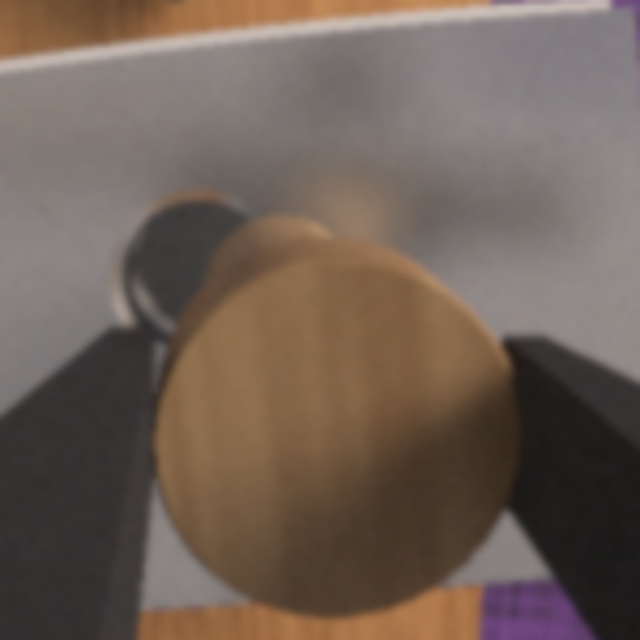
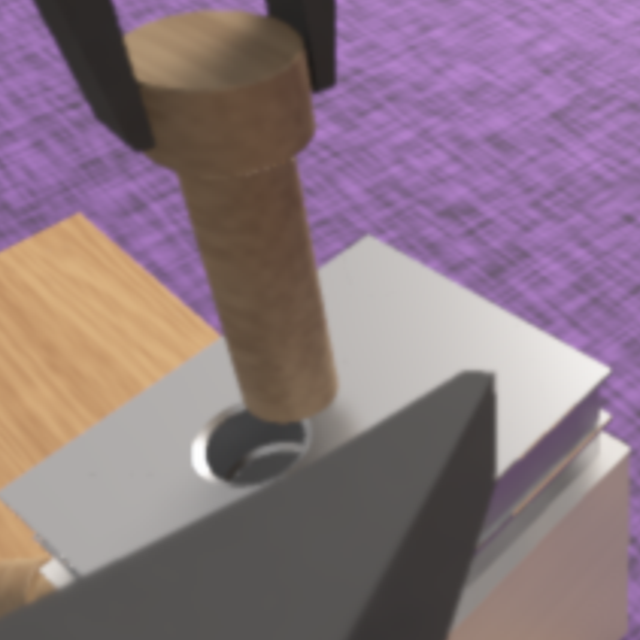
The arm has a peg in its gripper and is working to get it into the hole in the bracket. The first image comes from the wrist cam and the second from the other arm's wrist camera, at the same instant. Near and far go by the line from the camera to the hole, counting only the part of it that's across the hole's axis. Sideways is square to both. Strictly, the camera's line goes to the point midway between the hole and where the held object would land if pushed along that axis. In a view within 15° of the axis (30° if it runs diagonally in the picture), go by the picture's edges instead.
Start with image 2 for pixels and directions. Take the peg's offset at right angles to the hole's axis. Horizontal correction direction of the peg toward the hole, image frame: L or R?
L
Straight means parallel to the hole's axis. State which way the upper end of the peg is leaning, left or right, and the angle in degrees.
Right, 6 degrees
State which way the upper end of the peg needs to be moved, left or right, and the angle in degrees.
Left, 6 degrees
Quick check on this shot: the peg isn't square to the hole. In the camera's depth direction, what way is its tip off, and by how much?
Toward the camera, 2°
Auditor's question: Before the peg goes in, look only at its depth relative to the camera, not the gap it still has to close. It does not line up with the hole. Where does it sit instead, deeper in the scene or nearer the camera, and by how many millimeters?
Deeper in the scene, 4 mm
